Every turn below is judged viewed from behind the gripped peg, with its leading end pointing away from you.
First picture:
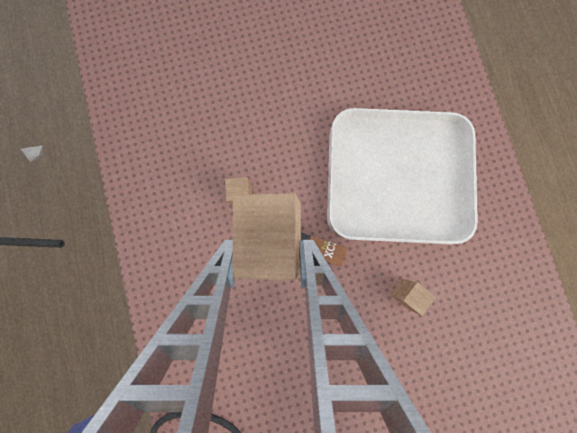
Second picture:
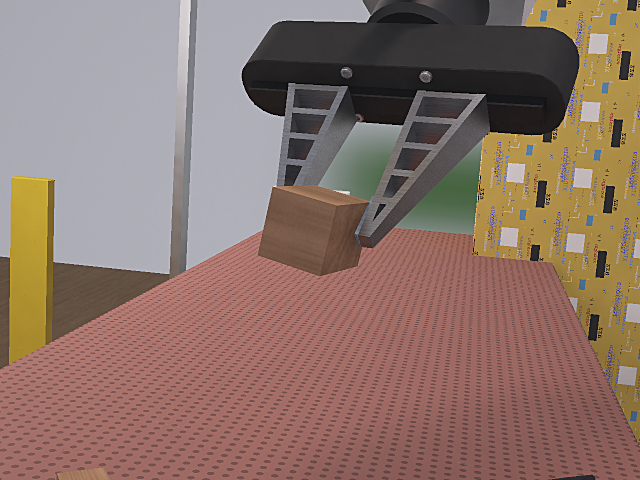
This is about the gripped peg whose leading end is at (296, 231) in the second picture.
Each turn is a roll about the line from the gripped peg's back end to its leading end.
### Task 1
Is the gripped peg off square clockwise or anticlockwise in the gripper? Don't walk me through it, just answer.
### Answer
anticlockwise
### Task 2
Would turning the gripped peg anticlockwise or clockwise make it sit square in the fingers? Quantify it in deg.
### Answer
clockwise, 9°
